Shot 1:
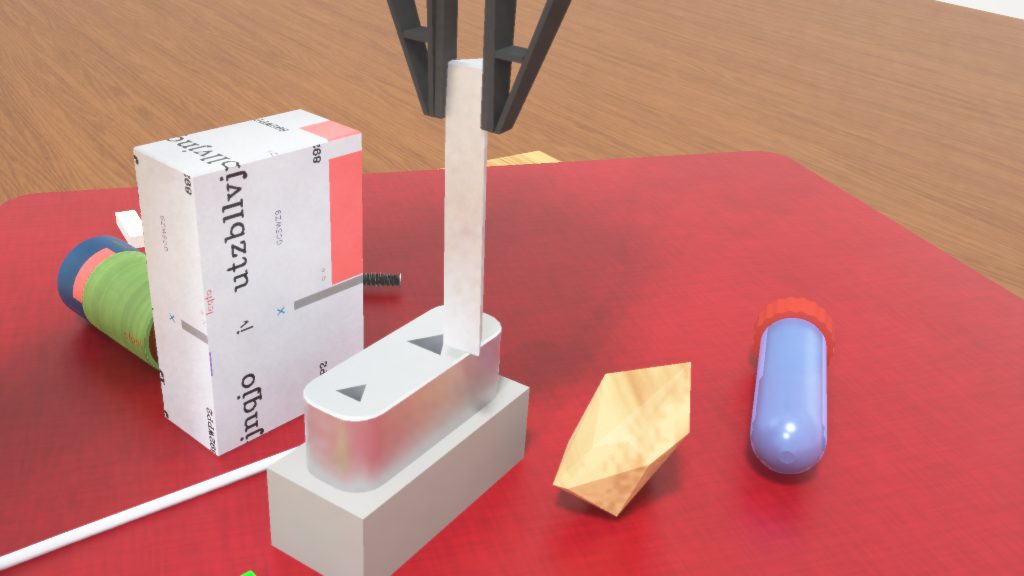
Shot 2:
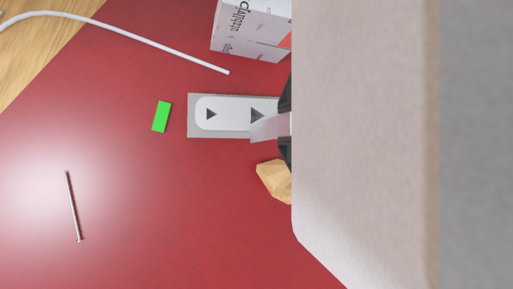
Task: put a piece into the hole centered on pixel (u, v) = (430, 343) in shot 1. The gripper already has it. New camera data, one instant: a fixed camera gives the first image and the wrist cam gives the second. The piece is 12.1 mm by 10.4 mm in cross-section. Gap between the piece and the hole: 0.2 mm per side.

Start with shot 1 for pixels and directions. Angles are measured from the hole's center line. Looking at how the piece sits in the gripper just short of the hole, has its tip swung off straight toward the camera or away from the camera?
Its tip has swung 4° toward the camera.
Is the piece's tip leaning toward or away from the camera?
It's leaning toward the camera.
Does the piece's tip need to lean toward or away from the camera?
It needs to lean away from the camera.
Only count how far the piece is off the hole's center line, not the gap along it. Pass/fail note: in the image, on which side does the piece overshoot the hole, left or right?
Right
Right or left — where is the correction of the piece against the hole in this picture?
Left
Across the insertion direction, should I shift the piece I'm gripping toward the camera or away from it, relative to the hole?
I should shift it away from the camera.
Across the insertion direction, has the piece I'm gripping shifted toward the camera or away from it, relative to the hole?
It has shifted toward the camera.
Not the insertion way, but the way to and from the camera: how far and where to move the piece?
10 mm farther from the camera
